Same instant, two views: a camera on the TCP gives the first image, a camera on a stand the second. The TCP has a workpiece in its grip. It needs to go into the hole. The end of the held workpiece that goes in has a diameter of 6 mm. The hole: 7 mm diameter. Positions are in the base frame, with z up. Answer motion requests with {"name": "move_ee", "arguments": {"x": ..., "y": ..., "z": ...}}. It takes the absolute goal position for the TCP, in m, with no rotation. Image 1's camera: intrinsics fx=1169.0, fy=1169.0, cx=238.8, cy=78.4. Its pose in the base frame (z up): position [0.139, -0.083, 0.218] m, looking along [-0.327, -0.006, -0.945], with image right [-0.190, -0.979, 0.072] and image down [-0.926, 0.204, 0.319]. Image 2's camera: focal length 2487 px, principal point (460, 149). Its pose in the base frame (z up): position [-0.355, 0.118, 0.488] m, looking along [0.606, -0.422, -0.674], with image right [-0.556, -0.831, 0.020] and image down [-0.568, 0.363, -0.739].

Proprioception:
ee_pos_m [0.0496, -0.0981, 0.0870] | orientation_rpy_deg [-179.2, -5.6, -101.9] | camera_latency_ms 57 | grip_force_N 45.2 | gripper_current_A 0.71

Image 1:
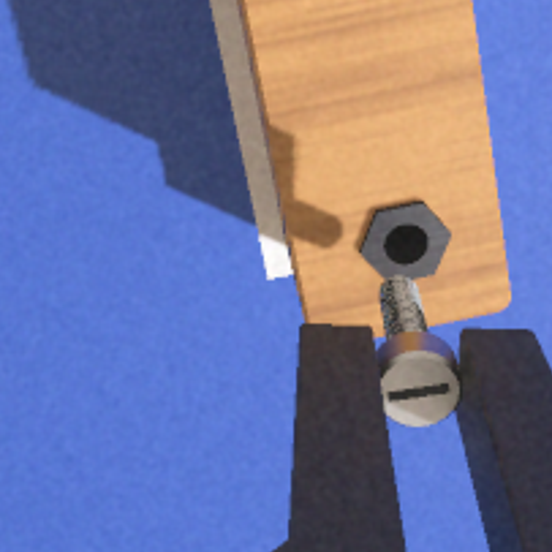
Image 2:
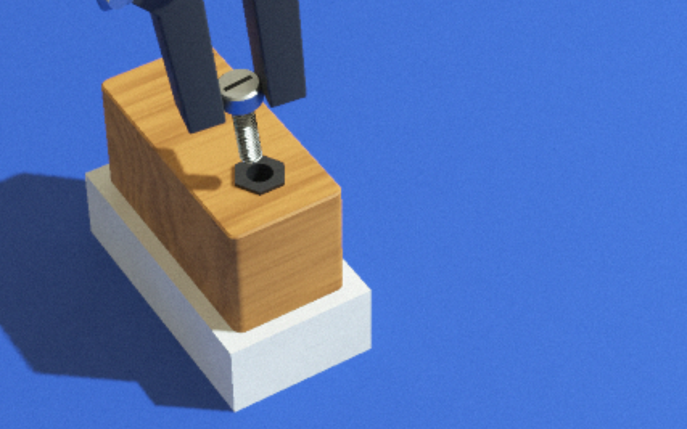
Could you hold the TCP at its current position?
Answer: {"name": "move_ee", "arguments": {"x": 0.0496, "y": -0.0981, "z": 0.0870}}

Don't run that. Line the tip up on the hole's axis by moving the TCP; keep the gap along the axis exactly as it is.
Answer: {"name": "move_ee", "arguments": {"x": 0.0519, "y": -0.1016, "z": 0.0870}}
